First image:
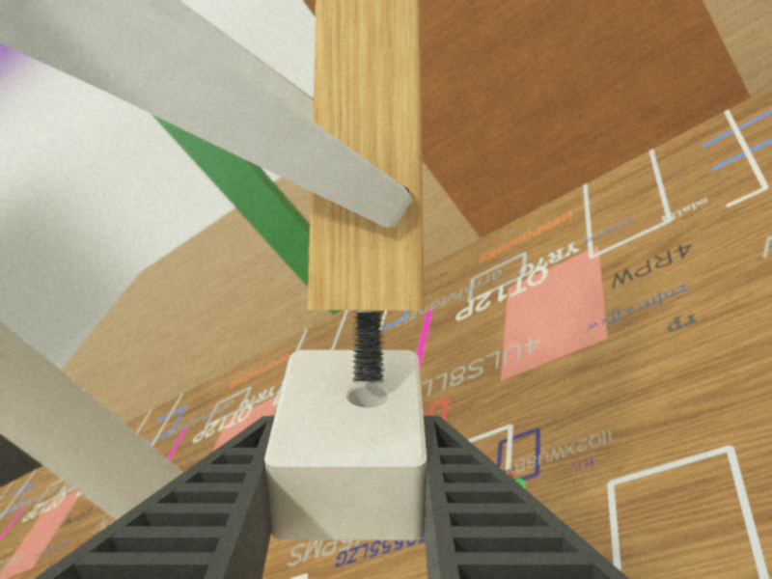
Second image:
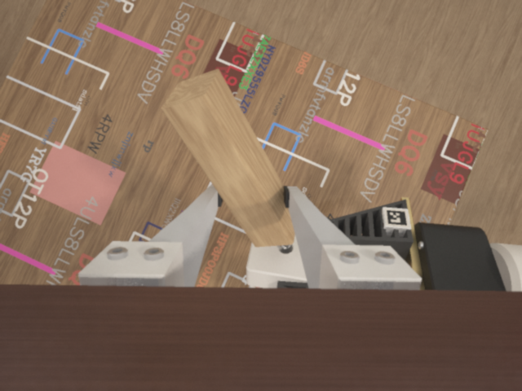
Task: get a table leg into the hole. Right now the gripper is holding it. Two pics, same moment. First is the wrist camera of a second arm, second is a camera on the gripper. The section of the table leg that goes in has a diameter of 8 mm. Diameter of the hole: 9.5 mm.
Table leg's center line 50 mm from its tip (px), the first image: (369, 168)
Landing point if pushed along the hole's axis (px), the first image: (368, 395)
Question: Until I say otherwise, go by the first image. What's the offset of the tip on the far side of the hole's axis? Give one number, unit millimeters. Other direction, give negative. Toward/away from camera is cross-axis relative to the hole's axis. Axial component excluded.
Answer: -0.1
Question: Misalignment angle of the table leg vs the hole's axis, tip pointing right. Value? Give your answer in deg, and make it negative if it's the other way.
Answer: -1
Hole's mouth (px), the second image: (285, 247)
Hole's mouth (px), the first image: (368, 395)
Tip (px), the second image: (286, 244)
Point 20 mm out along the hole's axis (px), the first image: (367, 319)
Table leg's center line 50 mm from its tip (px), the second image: (254, 192)
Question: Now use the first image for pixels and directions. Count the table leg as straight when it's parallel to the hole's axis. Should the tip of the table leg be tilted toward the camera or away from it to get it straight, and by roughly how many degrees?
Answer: Away from the camera, 26°
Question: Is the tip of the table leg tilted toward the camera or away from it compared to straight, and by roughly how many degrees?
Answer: Toward the camera, 26°
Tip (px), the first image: (368, 382)
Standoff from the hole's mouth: 3.6 mm
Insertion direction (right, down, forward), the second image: [-0.03, 0.66, 0.75]
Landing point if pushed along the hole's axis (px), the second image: (285, 247)
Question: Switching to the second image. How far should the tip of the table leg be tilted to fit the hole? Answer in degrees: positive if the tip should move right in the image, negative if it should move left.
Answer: -26°
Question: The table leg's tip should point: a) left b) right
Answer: a
